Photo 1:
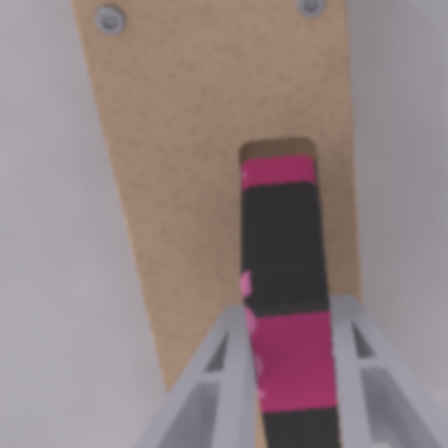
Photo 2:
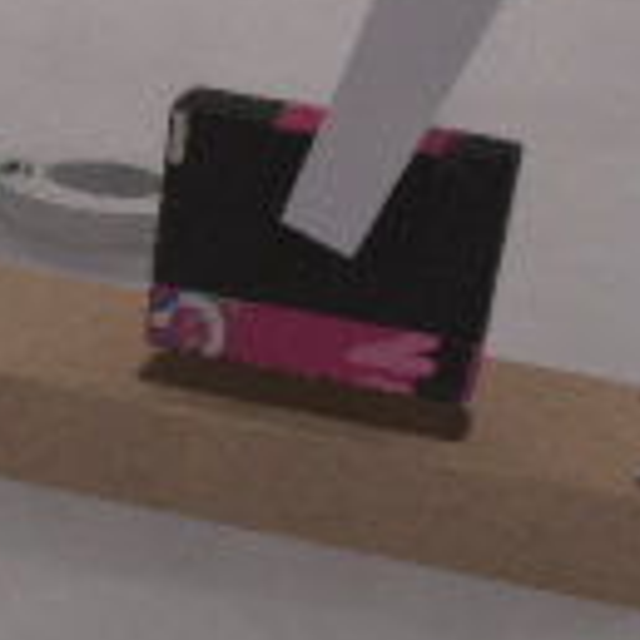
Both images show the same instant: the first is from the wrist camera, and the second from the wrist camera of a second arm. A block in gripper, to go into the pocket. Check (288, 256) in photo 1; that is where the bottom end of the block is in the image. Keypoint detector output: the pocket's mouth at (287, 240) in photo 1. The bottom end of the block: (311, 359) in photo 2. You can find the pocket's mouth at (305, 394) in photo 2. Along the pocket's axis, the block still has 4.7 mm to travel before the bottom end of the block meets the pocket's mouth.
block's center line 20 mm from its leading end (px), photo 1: (292, 330)
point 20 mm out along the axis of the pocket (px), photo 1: (291, 312)
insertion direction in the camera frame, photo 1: [-0.07, -0.68, 0.73]
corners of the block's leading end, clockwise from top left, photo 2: (166, 316), (475, 375), (465, 406), (143, 343)
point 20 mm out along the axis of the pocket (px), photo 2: (329, 243)
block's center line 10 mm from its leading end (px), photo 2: (322, 284)
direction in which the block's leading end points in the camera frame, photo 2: [-0.11, 0.88, 0.47]
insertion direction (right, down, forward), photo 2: [-0.11, 0.88, 0.47]
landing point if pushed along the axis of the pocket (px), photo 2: (305, 394)
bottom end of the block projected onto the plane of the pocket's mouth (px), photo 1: (287, 240)
